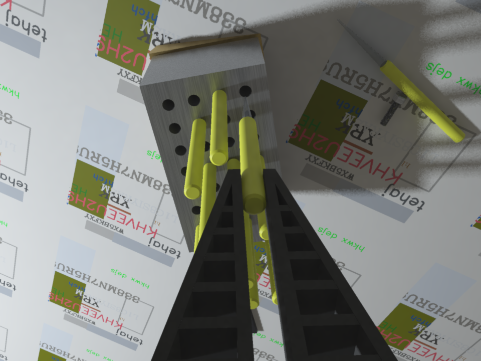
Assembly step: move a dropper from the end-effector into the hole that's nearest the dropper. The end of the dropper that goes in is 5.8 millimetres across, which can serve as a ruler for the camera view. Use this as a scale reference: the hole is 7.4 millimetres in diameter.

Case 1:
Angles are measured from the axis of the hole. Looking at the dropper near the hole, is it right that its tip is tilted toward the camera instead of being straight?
No

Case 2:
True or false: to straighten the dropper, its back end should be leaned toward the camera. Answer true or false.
false
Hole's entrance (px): (245, 91)
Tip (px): (245, 97)
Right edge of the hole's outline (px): (251, 90)
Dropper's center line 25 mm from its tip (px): (246, 112)
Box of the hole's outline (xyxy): [239, 85, 251, 97]
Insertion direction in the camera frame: [-0.04, -0.51, 0.86]
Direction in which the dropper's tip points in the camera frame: [-0.02, -0.45, 0.89]
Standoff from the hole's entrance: 11 mm
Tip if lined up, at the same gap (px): (246, 98)
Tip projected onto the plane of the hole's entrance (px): (244, 90)
